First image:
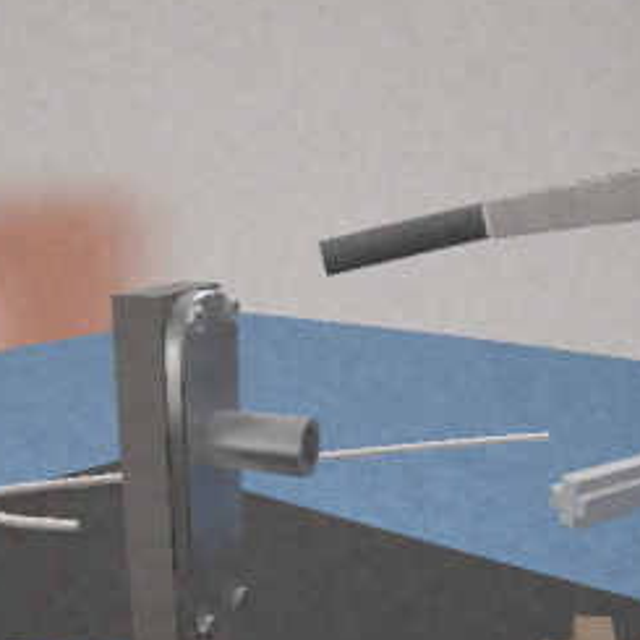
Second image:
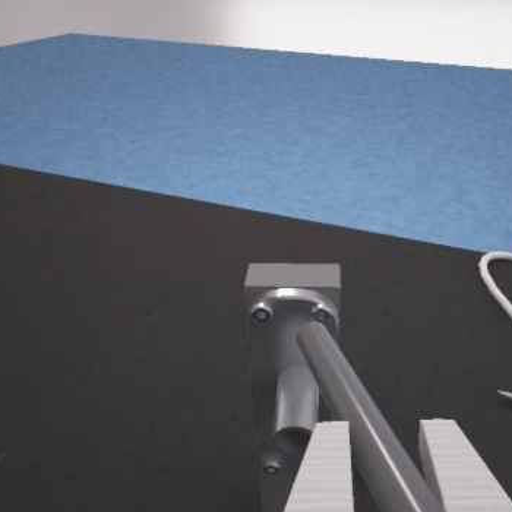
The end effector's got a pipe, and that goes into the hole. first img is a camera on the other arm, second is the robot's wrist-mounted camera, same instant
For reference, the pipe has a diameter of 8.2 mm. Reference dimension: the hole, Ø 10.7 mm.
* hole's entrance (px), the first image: (310, 447)
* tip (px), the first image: (323, 258)
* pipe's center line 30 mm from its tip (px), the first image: (453, 227)
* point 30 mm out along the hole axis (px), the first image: (438, 460)
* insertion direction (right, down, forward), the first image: [-0.91, -0.09, 0.40]
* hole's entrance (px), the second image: (294, 441)
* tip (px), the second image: (312, 336)
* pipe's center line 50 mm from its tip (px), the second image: (394, 482)
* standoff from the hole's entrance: 1.7 mm
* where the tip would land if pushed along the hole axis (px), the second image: (312, 332)
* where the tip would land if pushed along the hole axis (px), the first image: (316, 258)
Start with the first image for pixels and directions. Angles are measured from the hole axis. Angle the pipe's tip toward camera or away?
away
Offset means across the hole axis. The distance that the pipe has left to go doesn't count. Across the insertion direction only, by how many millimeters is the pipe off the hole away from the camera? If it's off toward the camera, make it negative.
-3.0 mm
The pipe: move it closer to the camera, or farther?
Farther
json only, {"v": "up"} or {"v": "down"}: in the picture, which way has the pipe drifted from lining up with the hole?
{"v": "up"}
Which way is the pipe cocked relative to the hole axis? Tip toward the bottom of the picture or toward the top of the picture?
down
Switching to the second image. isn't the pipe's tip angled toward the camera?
no
